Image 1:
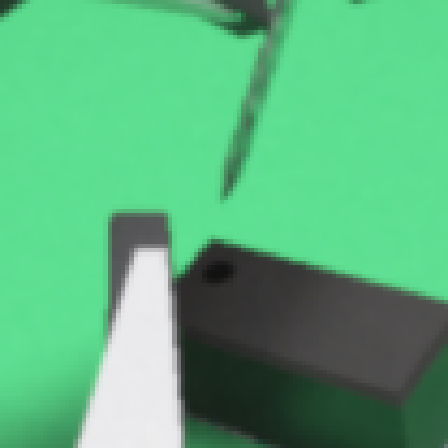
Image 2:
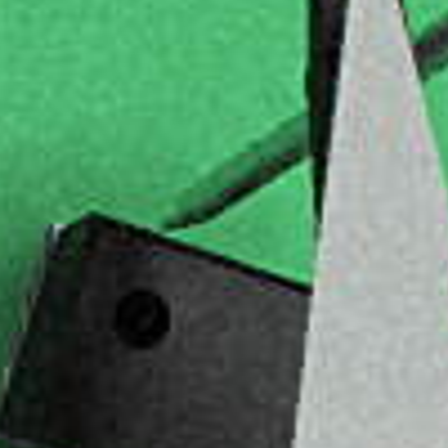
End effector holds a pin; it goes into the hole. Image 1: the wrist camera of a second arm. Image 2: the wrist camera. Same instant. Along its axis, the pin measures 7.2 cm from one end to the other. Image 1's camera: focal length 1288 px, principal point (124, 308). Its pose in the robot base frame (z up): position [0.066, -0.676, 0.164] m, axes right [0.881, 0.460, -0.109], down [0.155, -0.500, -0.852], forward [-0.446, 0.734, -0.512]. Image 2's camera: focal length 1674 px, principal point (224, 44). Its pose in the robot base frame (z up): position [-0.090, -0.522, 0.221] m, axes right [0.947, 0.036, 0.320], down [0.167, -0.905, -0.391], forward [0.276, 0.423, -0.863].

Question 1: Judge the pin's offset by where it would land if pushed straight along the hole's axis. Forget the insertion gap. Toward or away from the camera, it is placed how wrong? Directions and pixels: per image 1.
Too far away from the camera

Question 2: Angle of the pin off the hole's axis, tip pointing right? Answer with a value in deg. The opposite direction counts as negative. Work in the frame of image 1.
-28.7

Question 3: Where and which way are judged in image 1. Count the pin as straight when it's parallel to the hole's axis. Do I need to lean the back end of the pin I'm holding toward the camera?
Yes.

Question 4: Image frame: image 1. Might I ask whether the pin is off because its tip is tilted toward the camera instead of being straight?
Yes

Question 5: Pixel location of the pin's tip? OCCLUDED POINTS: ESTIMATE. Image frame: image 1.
(222, 202)

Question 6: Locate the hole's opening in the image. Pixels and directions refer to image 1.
(218, 272)

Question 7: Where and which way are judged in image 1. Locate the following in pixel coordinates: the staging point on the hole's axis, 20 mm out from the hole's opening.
(198, 196)

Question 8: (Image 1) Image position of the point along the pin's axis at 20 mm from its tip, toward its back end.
(250, 115)

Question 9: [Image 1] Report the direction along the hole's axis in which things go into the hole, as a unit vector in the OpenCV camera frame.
[0.24, 0.73, 0.64]

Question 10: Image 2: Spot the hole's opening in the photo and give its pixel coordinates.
(141, 318)

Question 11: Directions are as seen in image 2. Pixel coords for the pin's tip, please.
(162, 228)

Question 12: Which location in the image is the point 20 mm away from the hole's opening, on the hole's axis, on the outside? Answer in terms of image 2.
(181, 312)

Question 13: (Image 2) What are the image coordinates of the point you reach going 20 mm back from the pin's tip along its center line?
(268, 158)

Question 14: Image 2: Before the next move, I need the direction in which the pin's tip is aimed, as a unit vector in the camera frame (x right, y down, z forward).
[-0.60, 0.45, 0.66]

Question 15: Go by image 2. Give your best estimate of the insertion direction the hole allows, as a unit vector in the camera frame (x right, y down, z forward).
[-0.26, 0.19, 0.95]

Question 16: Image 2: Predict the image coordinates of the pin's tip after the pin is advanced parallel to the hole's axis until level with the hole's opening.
(142, 236)

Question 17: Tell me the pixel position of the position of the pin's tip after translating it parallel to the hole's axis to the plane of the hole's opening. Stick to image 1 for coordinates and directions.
(231, 241)

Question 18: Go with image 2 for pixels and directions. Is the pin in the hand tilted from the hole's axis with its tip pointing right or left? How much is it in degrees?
22.5° left

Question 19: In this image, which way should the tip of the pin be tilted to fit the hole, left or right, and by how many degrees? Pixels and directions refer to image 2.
Right, 22.5 degrees
